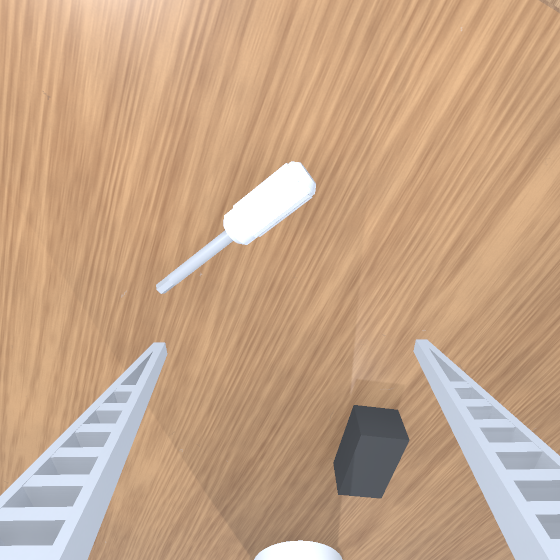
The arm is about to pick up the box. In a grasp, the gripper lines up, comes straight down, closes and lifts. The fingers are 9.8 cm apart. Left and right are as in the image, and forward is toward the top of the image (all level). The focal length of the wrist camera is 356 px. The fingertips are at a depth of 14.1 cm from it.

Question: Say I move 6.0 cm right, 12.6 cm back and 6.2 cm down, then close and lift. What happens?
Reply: It's held firmly, and lifts cleanly.

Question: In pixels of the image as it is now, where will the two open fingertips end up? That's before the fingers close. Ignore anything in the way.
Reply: (300, 433) and (437, 432)

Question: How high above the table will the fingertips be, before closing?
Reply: 0.8 cm

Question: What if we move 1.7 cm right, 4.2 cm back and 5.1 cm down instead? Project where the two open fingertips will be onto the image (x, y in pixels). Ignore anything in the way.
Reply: (230, 349) and (400, 347)

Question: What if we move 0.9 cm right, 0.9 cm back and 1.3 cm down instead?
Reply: (198, 345) and (421, 343)

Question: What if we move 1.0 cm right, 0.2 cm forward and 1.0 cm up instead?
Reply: (185, 361) and (452, 358)

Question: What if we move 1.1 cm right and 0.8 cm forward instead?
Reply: (192, 331) and (447, 328)
